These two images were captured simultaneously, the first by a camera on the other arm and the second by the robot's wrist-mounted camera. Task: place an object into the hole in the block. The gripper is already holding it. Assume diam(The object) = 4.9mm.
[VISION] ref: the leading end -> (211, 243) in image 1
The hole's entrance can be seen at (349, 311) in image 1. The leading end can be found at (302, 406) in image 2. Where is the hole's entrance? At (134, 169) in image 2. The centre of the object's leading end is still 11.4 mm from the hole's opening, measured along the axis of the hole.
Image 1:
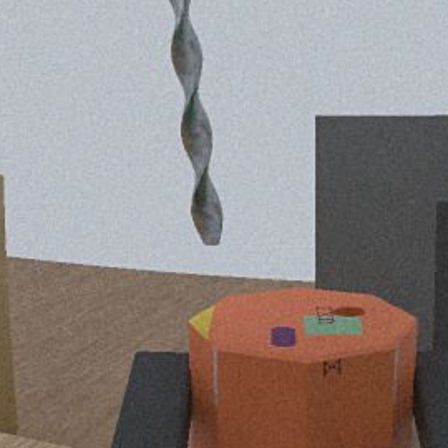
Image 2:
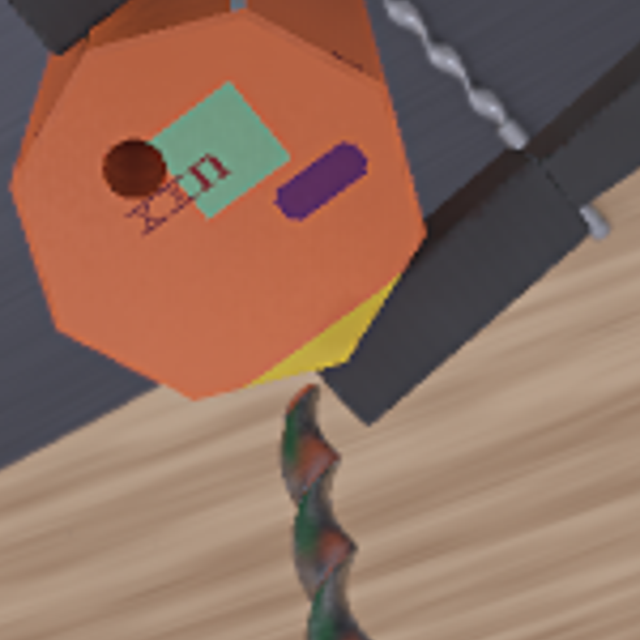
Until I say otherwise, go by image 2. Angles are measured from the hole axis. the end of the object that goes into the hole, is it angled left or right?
left

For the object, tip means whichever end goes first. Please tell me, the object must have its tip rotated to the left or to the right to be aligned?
To the right.

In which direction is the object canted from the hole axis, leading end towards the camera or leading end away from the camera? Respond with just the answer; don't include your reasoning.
Towards

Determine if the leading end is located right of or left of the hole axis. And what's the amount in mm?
14.1 mm right

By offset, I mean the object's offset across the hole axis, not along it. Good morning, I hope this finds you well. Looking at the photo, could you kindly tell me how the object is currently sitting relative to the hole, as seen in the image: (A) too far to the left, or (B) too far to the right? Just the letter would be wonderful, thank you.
B

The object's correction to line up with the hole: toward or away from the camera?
Toward
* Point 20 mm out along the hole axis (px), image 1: (350, 188)
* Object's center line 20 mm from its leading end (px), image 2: (324, 545)
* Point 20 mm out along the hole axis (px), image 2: (124, 251)
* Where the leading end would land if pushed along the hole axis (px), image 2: (297, 352)
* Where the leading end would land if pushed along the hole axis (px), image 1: (212, 312)

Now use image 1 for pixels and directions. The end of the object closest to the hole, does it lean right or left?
It leans right.
